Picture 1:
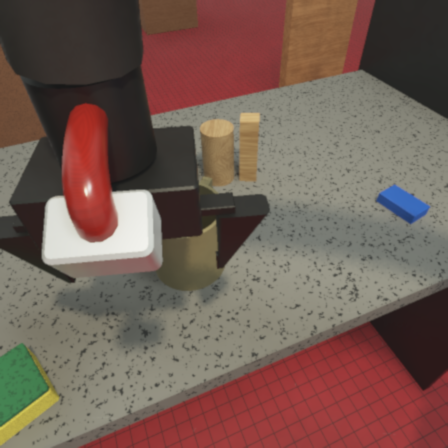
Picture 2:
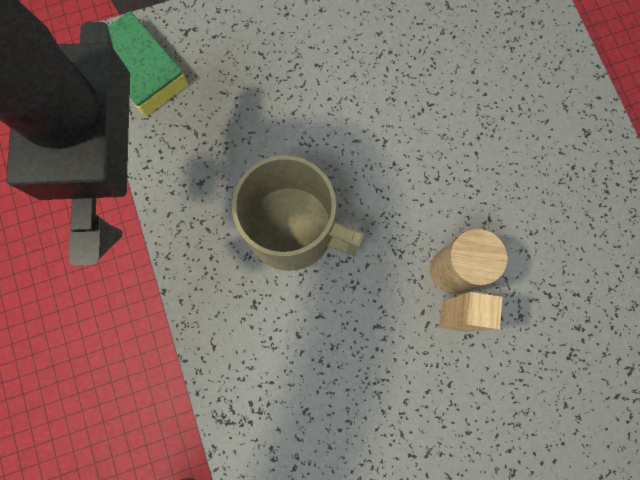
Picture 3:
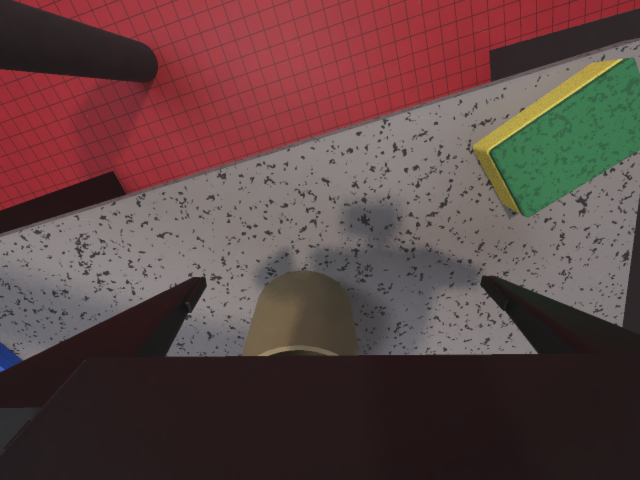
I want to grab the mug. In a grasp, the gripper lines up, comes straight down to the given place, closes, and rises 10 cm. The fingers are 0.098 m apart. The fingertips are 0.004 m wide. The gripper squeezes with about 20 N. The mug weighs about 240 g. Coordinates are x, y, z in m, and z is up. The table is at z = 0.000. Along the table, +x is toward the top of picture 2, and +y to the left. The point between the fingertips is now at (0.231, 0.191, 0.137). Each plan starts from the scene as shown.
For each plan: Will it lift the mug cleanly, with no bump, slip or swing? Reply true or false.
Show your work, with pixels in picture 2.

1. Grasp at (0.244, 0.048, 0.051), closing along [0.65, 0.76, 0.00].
Open fingertips: (274, 150) and (355, 217)
Their height above the table: 0.051 m
Way in: clear.
The fingers overlap it by 0.038 m from their tips.
They meet a corner or a slope.
That's too steep for friction to hold.
Answer: false

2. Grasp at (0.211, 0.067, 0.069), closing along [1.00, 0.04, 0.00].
Open fingertips: (290, 160) and (293, 270)
Their height above the table: 0.069 m
Way in: clear.
The fingers overlap it by 0.020 m from their tips.
Width at the pads: 0.085 m
Once gripped, the pads press on it head-on.
Weight: about 240 g
Center of mass: (293, 221), 0.002 m horizontally from the middle of where it's gripped
The pads can hold that.
Answer: true

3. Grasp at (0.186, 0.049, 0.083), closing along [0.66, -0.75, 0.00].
Open fingertips: (268, 278) and (357, 201)
Their height above the table: 0.083 m
Way in: clear.
The fingers overlap it by 0.006 m from their tips.
They meet a corner or a slope.
That's too steep for friction to hold.
Answer: false
